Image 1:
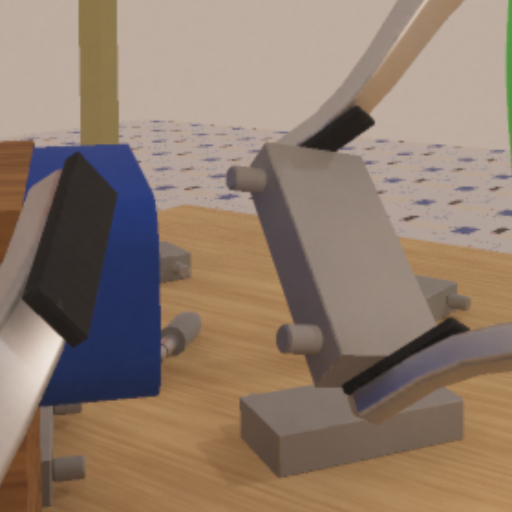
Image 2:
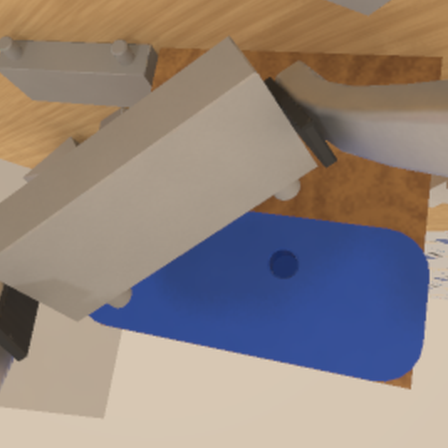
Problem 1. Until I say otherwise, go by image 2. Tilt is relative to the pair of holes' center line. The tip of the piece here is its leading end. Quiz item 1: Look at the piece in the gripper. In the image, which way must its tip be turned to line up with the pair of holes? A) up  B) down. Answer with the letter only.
A
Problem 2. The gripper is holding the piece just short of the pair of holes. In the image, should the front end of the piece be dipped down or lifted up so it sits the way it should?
up
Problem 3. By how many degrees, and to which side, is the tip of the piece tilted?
15° to the right
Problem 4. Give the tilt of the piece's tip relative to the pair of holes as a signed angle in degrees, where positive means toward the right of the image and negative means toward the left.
+15°
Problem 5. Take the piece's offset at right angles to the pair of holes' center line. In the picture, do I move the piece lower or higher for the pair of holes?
Move it higher in the picture.
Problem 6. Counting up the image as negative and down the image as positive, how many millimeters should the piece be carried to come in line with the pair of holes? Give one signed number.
-4.0 mm
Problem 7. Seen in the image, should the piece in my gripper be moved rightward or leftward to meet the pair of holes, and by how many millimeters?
Leftward, 6.9 mm
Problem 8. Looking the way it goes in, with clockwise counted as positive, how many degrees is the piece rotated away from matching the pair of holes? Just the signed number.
-39
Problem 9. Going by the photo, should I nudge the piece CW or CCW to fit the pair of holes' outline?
Nudge it 39° CW.
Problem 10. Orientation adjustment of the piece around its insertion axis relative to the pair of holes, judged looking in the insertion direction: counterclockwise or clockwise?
clockwise
